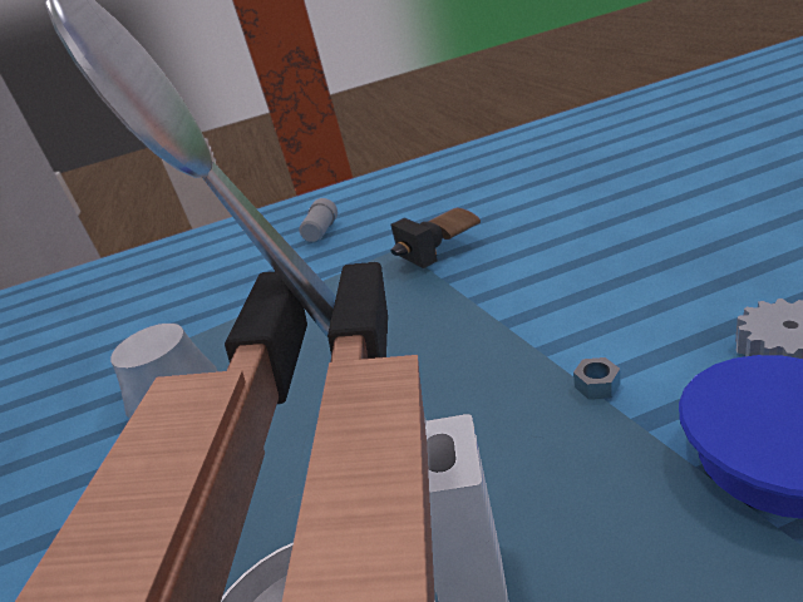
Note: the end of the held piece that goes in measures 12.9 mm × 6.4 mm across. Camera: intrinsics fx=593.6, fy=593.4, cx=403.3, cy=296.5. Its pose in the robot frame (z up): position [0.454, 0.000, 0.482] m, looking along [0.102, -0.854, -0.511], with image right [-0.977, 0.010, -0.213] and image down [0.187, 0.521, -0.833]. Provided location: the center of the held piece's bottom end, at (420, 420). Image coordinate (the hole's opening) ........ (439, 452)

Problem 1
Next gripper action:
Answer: Tilt the held piece's back end 17.0° to the right and 7.2° away from the viewer, pivoting on its bottom. Roll it 3.3° clockwise, as seen from its back end. Shift the held piece 3.3 mm to the right and 4.7 mm toward the viewer. Then slide it straight in.
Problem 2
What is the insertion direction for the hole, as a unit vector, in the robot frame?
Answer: [0.00, 0.00, -1.00]
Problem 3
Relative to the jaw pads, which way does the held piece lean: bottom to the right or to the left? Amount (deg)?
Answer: 22.2° right
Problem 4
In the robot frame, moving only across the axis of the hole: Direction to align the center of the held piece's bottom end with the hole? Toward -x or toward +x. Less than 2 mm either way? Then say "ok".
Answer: -x
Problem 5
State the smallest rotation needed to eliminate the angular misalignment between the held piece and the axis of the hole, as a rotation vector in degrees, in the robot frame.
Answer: [9, -16, 0]
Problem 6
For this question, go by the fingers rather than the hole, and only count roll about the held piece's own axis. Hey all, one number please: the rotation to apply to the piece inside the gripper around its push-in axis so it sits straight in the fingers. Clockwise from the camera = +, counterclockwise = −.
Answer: 6.0°
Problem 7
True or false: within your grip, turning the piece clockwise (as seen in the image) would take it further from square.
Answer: False
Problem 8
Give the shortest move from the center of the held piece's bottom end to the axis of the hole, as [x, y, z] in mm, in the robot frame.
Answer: [-3.9, 4.2, 0.0]
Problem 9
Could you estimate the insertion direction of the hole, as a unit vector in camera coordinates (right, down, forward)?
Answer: [0.21, 0.83, 0.51]
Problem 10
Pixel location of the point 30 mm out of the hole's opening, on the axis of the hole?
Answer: (420, 379)
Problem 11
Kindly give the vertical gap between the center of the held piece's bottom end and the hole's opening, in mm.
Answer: 10.7
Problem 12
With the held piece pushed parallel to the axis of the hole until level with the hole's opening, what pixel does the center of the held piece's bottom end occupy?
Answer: (426, 444)
